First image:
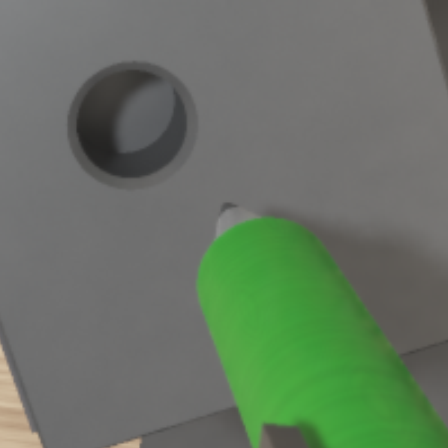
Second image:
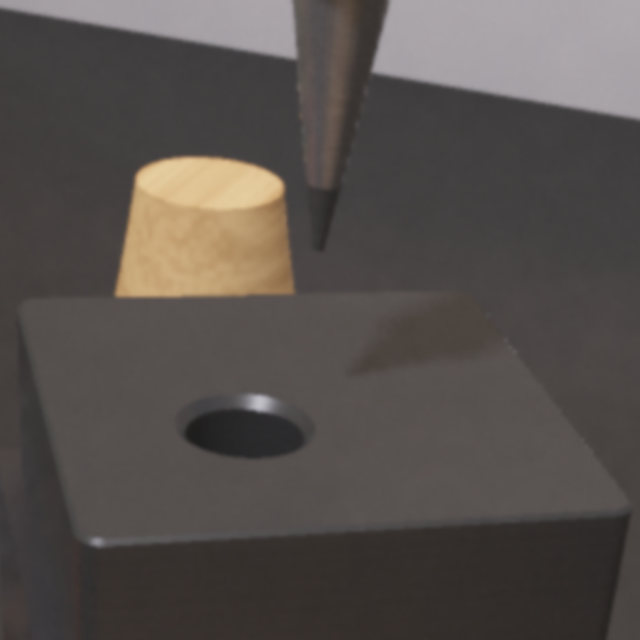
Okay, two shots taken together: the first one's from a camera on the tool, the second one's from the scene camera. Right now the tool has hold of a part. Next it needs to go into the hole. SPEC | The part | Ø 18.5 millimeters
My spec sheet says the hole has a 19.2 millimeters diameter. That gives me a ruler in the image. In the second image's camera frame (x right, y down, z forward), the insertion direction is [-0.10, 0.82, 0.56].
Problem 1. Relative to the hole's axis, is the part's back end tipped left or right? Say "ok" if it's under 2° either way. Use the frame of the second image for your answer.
ok
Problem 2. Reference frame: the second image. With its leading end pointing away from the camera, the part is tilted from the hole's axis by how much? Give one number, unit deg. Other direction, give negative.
0
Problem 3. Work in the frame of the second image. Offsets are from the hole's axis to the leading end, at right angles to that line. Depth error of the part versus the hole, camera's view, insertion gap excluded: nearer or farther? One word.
farther
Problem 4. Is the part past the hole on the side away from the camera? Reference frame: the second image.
Yes
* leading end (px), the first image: (227, 208)
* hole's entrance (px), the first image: (132, 126)
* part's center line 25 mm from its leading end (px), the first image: (248, 248)
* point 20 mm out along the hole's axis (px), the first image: (141, 147)
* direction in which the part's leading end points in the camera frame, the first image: [0.06, -0.26, 0.96]
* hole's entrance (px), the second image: (245, 425)
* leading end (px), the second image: (318, 249)
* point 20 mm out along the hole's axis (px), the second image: (251, 307)
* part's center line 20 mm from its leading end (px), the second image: (329, 123)
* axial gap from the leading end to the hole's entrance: 25.3 mm
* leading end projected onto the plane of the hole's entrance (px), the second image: (308, 395)
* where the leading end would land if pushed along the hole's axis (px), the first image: (209, 175)
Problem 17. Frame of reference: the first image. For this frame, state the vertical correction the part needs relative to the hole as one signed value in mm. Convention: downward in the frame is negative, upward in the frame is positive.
+8.6 mm
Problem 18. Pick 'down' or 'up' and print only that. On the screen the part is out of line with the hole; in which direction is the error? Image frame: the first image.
down
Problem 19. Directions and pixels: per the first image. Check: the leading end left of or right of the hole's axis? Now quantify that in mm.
13.5 mm right
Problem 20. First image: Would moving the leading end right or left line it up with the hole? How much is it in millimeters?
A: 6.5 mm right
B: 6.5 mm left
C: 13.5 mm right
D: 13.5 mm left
D
